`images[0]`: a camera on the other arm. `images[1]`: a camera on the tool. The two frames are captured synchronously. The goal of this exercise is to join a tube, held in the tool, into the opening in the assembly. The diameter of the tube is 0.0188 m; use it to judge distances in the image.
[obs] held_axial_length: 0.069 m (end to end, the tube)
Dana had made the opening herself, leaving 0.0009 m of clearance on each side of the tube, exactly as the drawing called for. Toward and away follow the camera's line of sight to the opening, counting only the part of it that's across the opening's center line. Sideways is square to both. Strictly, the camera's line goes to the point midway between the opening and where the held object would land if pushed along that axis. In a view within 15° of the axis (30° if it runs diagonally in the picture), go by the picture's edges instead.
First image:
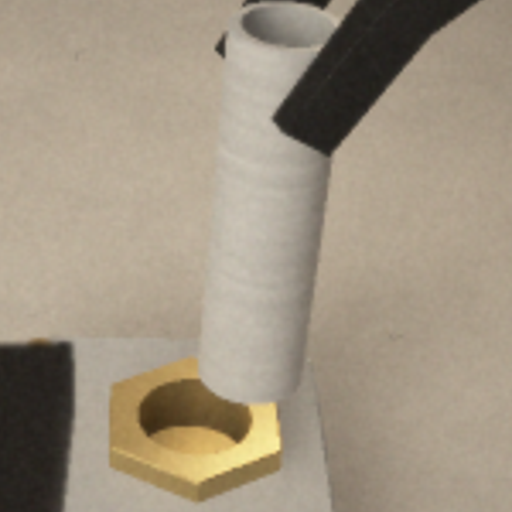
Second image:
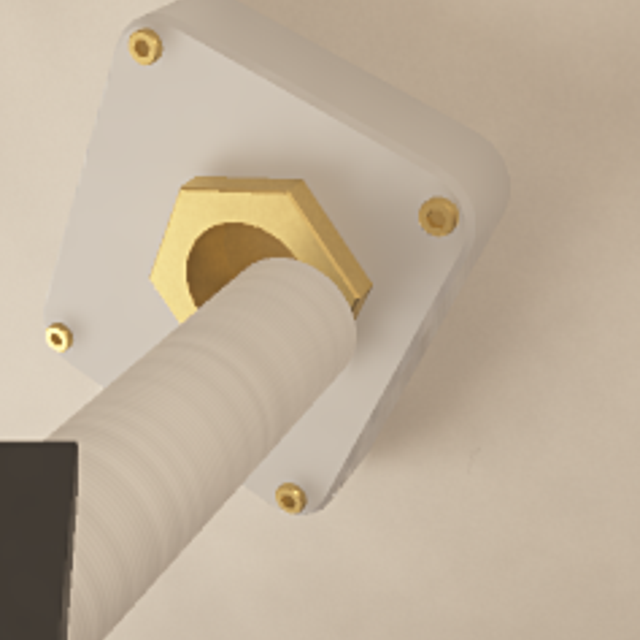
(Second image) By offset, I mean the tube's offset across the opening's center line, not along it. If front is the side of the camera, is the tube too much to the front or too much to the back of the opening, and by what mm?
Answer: Too much to the front, 7.5 mm.
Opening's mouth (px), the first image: [195, 416]
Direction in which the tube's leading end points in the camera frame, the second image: [0.54, -0.40, 0.74]
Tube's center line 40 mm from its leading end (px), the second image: [129, 479]
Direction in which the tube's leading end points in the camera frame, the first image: [-0.05, 0.75, 0.66]
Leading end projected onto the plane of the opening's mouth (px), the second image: [314, 299]
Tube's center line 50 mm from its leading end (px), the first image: [277, 129]

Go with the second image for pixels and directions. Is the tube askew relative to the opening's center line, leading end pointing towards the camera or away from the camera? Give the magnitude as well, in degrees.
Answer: Away, 1°
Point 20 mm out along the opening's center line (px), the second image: [174, 351]

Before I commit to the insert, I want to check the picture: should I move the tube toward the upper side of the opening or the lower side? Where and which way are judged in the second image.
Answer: Move it toward the upper side in the picture.

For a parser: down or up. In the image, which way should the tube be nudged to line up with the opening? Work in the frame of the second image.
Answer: up
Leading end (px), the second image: [291, 321]
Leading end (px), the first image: [250, 370]
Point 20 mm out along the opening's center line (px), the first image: [202, 328]
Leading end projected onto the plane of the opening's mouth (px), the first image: [246, 400]
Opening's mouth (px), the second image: [246, 288]
